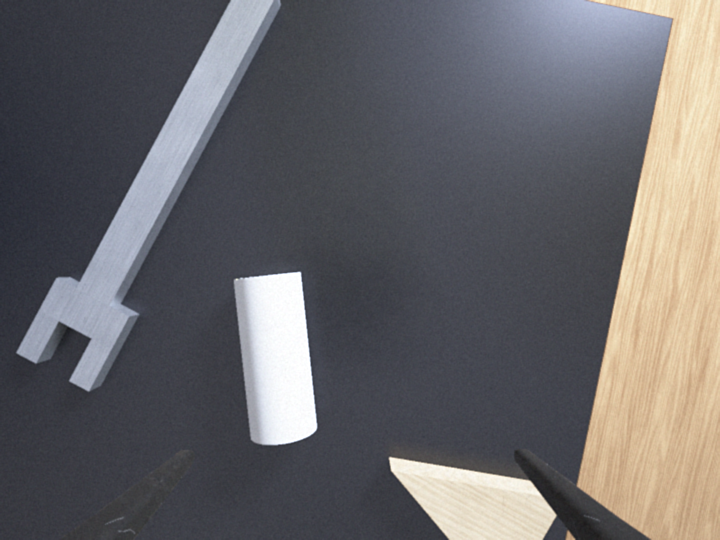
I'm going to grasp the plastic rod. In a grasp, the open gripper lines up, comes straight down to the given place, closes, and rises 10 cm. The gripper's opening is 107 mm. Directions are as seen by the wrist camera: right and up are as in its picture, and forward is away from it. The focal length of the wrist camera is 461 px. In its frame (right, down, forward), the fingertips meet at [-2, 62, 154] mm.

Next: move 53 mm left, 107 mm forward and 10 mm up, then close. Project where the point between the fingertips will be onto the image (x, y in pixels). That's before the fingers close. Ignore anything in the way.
[263, 361]

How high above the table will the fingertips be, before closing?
49 mm

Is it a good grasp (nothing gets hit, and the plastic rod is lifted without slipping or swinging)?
No.
